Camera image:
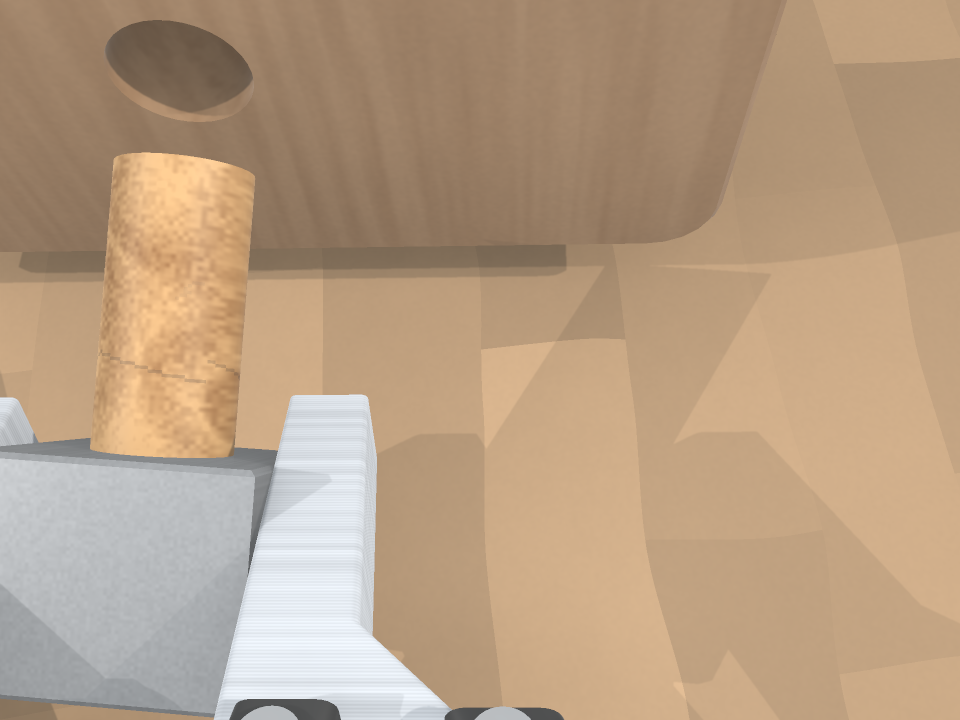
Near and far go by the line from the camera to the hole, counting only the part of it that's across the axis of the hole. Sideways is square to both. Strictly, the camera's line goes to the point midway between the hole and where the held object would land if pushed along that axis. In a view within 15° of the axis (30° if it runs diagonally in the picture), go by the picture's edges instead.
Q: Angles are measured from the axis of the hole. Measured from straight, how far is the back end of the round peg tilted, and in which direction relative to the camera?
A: 24°, away from the camera
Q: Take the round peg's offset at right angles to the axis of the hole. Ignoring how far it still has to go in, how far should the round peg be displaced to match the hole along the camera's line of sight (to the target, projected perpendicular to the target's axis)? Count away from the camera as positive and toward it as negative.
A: -2 mm
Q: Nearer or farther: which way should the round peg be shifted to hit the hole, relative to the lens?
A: Nearer
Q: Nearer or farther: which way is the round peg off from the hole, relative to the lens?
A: Farther
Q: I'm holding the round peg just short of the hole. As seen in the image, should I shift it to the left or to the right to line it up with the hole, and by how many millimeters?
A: To the left, 2 mm
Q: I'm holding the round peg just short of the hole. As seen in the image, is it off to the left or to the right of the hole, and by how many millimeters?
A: To the right, 2 mm
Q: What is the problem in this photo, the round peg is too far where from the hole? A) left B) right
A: B
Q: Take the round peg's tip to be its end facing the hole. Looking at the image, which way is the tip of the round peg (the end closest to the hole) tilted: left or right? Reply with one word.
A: left
